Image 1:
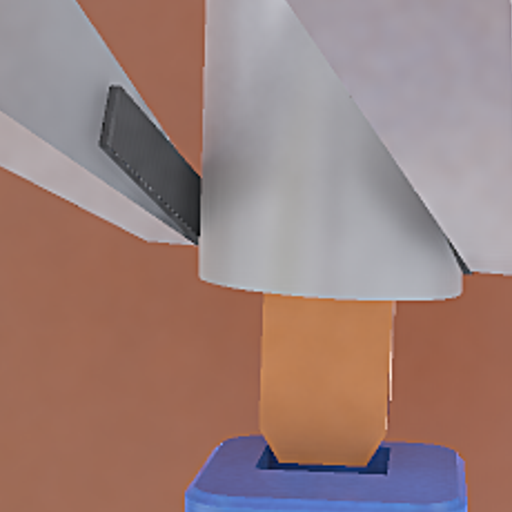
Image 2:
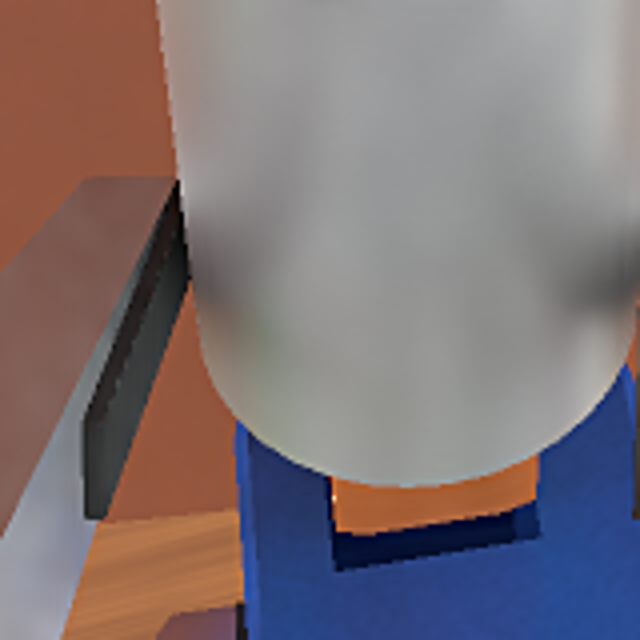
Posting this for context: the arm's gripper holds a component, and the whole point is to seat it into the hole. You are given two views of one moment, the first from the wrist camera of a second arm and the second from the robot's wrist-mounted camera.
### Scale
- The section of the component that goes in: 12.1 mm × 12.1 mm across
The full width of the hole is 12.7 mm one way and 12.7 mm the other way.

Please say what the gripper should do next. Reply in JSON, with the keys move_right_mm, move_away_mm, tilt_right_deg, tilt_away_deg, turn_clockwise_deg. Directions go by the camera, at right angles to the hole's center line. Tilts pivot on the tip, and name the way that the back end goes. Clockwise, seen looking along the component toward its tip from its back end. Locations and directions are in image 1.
{"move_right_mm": 0.0, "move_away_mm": 0.0, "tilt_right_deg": 0, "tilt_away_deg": 0, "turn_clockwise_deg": 0}
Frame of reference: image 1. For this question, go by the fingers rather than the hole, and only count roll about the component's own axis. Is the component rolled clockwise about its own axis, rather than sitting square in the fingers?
No
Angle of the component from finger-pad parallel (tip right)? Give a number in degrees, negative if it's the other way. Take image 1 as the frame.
0.1
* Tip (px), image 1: (325, 455)
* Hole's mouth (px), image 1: (326, 457)
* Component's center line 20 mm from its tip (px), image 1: (334, 261)
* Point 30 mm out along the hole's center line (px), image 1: (338, 162)
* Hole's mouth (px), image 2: (428, 470)
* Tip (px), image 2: (427, 468)
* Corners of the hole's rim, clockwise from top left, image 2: (317, 405), (515, 376), (541, 538), (334, 572)
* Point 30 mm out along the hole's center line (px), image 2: (419, 167)
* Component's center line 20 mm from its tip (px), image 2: (422, 273)
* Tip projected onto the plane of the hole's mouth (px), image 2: (427, 470)
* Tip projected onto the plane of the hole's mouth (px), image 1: (325, 457)
